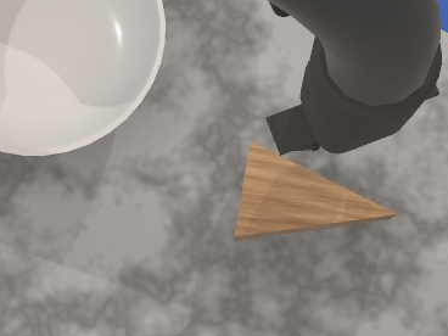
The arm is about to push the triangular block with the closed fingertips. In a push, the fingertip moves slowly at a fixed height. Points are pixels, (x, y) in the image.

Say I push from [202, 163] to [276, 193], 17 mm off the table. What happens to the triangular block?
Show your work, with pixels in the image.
In the image, it goes mostly right.
The center of mass is at [292, 200].
The push's line passes through the center of mass.
Pushing right, through the center of mass, slides it with almost no turn.
Answer: It slides along with almost no turn.
